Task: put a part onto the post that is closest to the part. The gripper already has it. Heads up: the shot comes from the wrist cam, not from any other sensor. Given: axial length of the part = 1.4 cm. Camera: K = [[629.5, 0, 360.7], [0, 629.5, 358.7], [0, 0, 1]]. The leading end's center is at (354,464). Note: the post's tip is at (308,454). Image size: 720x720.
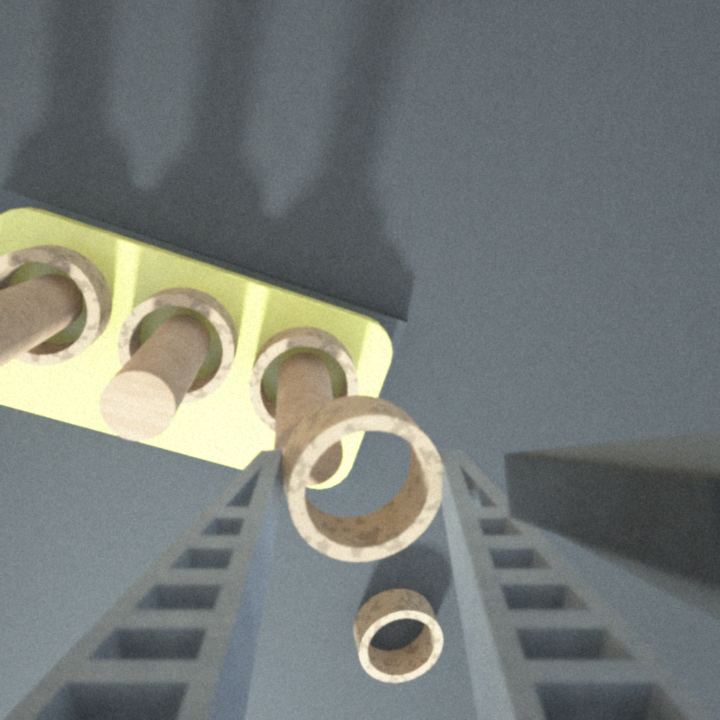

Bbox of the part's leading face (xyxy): [281, 395, 424, 529]
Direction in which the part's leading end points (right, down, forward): [-0.22, -0.25, 0.94]
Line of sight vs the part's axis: 27°
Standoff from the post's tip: 2.7 mm
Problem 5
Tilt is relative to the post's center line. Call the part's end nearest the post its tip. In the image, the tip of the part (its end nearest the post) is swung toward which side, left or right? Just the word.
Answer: left
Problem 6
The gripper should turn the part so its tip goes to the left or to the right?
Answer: So the tip goes to the right.
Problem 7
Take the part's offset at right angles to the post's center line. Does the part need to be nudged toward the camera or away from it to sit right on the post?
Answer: Toward it
